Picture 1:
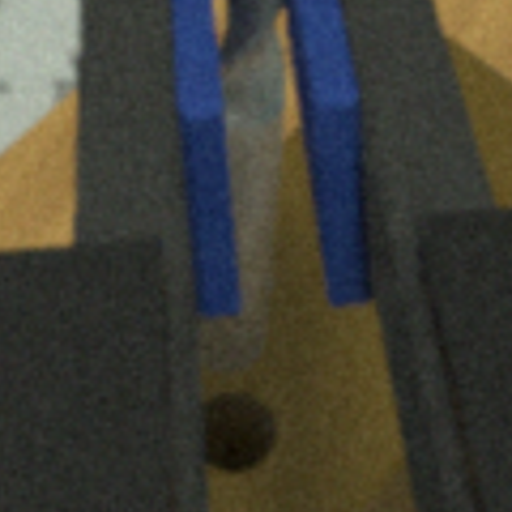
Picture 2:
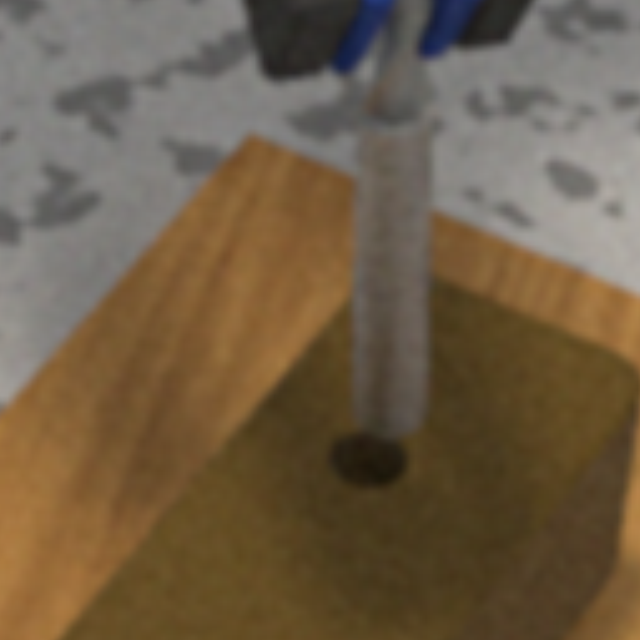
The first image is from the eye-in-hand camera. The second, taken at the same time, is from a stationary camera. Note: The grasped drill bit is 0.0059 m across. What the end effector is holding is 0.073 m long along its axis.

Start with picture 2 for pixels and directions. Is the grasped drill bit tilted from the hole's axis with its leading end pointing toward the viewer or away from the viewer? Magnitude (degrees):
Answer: away, 1°
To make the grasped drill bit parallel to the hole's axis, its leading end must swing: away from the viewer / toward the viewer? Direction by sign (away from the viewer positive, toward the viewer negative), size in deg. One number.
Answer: -1
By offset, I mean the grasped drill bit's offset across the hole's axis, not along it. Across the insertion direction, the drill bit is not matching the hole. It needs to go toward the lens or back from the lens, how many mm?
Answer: Back from the lens, 3.1 mm.
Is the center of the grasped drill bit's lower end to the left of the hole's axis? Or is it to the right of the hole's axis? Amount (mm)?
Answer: right, 1.3 mm
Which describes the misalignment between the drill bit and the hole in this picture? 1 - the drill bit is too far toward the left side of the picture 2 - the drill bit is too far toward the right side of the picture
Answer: 2
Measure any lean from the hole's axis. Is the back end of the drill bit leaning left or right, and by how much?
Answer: Left, 3°
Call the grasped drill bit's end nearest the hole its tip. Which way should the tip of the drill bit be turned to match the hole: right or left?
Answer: Left
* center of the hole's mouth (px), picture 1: [233, 431]
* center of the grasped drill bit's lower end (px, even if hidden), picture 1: [226, 340]
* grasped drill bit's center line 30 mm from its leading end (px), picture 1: [240, 112]
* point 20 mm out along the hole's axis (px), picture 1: [225, 297]
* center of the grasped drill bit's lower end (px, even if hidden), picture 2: [388, 416]
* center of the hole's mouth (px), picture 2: [368, 459]
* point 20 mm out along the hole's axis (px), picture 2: [386, 276]
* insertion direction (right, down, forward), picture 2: [-0.02, 0.62, 0.78]
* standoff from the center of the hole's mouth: 7.9 mm
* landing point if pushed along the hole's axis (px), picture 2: [381, 487]
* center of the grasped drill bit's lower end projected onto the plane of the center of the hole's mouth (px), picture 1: [229, 391]
